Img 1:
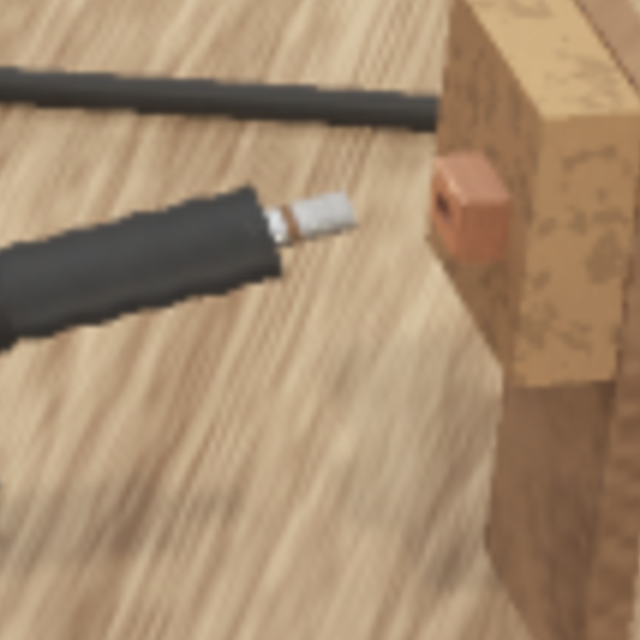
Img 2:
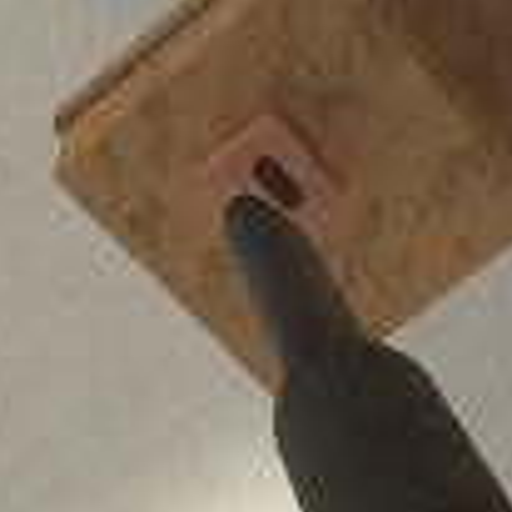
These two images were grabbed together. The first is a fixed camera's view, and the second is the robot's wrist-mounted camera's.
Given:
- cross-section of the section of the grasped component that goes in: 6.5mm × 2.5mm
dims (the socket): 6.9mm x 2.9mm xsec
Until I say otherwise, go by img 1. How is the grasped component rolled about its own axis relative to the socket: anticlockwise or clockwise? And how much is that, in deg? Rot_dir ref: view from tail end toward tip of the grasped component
Clockwise, 9.8°

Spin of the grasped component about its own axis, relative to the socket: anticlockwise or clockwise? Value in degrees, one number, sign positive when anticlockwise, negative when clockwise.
-9.8

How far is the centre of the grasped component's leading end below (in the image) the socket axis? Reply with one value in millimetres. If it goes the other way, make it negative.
-0.8

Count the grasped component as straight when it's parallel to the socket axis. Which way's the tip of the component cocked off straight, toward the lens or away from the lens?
Toward

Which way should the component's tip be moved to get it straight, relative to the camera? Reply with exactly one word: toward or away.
away

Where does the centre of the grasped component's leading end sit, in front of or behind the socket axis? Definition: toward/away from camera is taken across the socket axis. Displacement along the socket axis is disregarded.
In front

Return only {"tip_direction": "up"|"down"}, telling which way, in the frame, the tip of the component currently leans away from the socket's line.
{"tip_direction": "up"}

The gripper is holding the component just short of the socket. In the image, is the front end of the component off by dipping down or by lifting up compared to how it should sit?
up

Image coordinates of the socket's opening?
x=444, y=209

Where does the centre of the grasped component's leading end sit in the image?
x=350, y=209

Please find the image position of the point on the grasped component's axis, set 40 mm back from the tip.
x=36, y=288

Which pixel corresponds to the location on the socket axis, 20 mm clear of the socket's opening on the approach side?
x=286, y=221

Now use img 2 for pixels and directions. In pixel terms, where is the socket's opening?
x=278, y=183

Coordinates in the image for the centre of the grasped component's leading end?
x=265, y=238

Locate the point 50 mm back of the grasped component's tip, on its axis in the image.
x=380, y=464

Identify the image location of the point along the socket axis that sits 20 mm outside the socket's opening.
x=278, y=271

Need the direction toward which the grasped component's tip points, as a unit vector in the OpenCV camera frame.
[-0.26, -0.44, 0.86]

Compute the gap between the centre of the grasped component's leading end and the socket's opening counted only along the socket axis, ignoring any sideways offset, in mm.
12.1 mm

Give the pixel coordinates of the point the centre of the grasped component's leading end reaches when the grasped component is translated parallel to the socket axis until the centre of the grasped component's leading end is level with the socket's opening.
x=266, y=187

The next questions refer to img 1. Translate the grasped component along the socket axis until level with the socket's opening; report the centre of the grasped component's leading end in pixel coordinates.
x=446, y=203
